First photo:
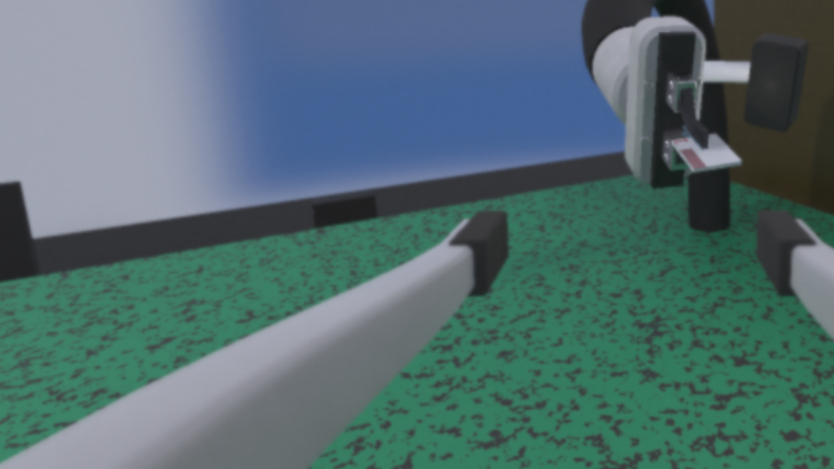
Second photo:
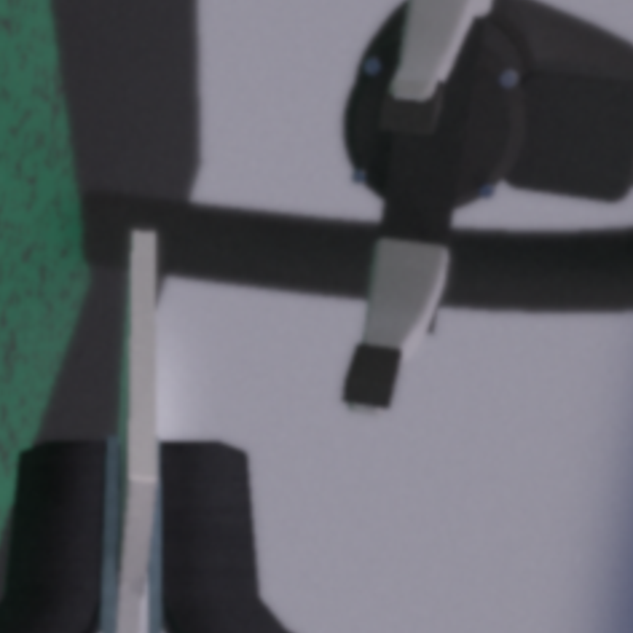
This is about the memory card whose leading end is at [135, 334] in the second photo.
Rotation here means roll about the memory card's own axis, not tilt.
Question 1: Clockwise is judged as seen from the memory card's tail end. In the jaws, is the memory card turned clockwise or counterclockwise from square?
Clockwise
